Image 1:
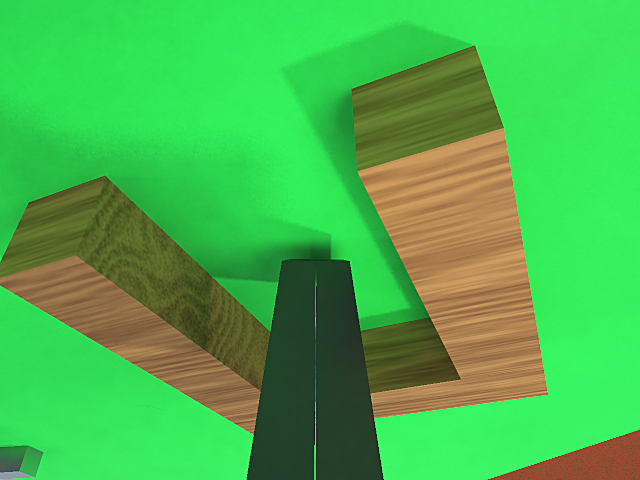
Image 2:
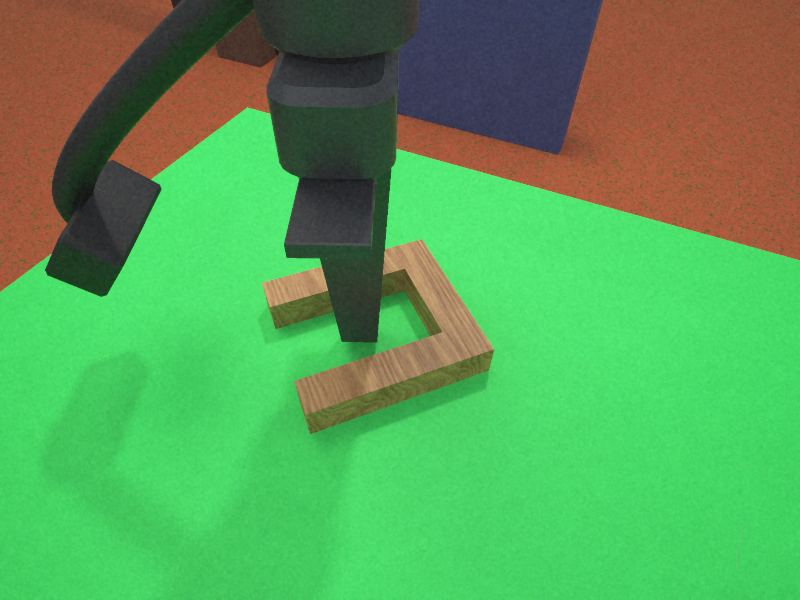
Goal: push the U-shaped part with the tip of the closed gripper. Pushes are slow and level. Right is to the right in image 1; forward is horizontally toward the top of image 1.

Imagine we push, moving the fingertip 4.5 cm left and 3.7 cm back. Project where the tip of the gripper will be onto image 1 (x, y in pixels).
(153, 353)

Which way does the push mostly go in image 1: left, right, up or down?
left

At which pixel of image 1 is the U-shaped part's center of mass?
(336, 326)

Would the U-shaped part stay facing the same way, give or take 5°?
No
